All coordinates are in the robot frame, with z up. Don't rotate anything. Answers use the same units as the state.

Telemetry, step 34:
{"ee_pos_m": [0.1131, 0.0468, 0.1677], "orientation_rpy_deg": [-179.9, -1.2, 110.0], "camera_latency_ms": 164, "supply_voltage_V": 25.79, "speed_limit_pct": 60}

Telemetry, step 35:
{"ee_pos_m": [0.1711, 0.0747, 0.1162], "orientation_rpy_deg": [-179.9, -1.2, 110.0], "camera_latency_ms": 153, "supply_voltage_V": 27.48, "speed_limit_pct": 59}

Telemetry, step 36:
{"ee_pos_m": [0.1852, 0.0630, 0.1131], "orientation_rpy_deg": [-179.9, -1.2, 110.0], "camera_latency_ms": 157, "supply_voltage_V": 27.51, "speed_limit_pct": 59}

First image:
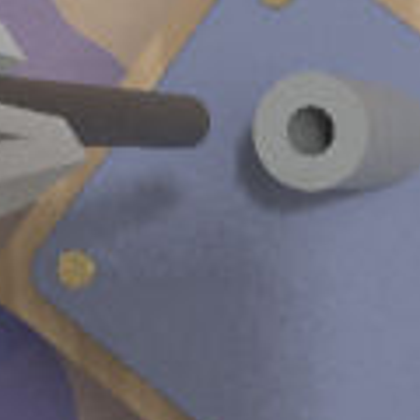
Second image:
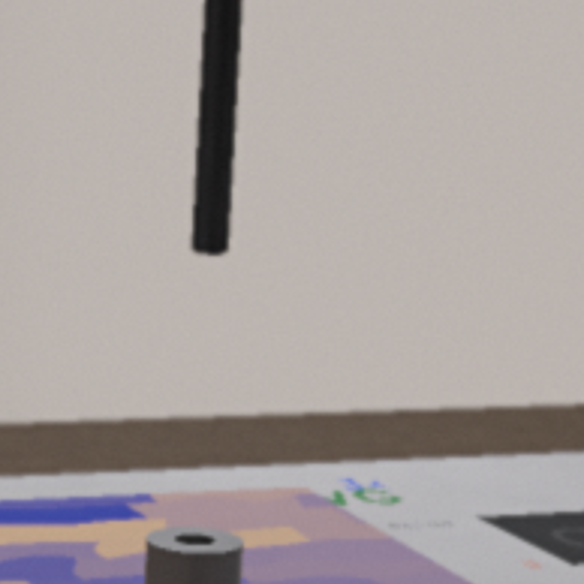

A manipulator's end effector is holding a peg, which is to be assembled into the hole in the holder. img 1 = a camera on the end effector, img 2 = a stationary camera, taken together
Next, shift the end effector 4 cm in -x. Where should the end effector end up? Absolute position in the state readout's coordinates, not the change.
[0.1452, 0.0630, 0.1131]

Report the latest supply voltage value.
27.51 V
